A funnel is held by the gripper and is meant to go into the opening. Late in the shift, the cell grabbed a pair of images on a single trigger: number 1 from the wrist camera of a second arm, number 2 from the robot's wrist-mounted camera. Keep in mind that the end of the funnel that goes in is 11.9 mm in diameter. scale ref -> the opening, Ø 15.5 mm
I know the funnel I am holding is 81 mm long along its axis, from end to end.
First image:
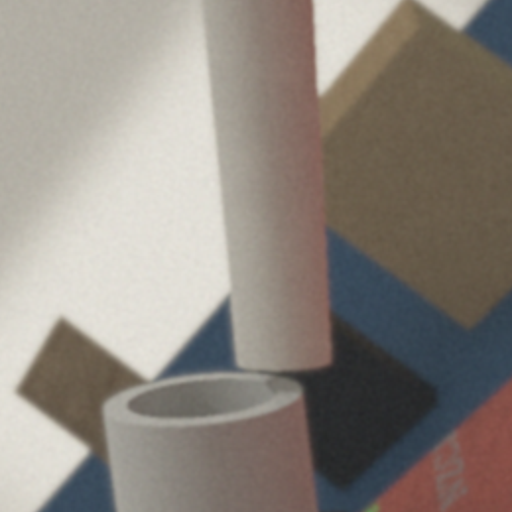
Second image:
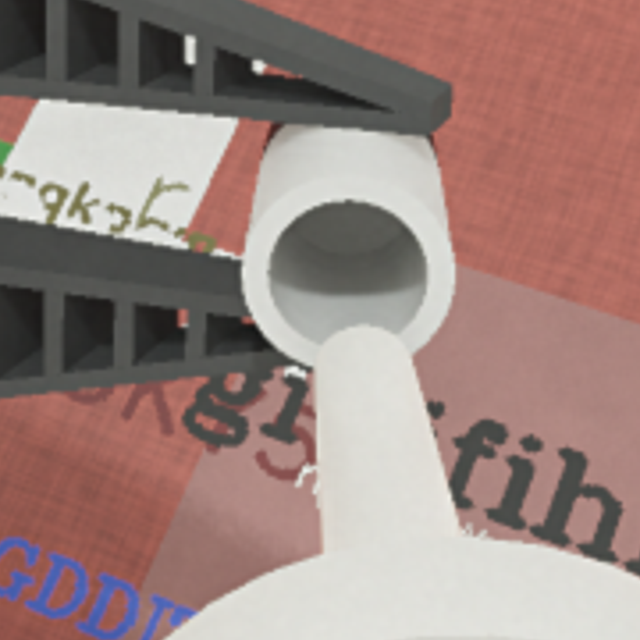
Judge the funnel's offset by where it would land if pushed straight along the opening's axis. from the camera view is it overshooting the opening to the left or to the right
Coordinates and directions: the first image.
to the right
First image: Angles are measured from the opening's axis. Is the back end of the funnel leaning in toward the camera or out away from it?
away
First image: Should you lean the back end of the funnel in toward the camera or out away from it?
toward
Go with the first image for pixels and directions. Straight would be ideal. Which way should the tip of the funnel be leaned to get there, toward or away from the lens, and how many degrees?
Away from the lens, 4°
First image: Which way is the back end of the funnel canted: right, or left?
It's canted right.
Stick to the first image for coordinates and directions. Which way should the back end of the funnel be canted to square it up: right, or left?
It should be canted left.
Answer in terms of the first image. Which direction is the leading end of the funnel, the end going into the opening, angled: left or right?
left
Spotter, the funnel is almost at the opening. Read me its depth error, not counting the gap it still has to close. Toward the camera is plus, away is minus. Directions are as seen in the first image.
-2.4 mm
